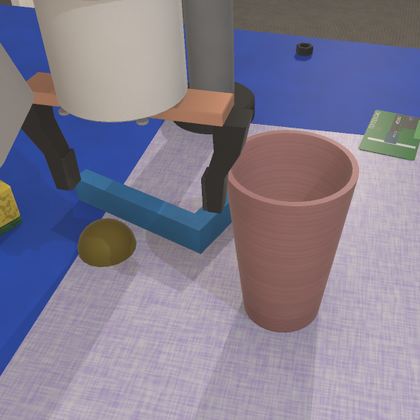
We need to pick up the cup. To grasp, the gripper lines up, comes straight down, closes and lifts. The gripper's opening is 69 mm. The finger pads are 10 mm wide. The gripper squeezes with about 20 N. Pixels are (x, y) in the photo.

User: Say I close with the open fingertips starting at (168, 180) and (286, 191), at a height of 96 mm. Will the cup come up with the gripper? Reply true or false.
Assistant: true
